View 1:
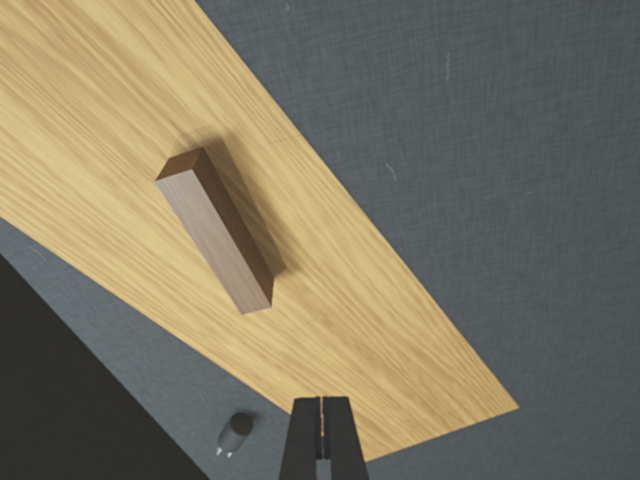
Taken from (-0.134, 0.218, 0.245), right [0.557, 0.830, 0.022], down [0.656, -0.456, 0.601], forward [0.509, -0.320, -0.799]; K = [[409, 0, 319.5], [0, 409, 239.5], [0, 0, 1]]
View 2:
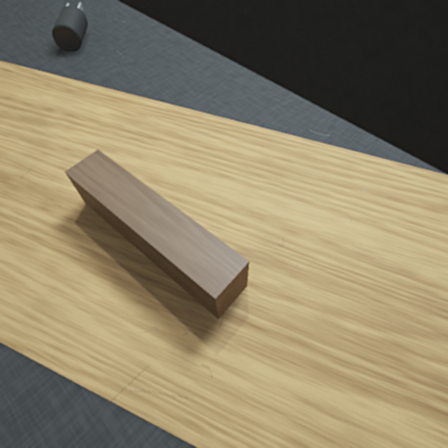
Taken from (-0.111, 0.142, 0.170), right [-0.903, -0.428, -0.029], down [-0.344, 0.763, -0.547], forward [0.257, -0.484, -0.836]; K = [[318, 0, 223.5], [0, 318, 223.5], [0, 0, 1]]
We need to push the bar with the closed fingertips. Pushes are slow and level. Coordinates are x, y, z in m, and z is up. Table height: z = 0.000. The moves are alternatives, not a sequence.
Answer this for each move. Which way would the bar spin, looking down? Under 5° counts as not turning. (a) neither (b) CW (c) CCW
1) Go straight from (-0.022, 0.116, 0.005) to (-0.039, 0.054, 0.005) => c
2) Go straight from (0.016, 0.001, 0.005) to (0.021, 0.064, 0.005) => c
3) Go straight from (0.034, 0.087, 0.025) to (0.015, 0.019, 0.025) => b
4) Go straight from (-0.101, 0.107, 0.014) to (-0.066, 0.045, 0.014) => c
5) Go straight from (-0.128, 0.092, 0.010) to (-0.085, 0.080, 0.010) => a
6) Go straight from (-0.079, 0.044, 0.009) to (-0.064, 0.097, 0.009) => b
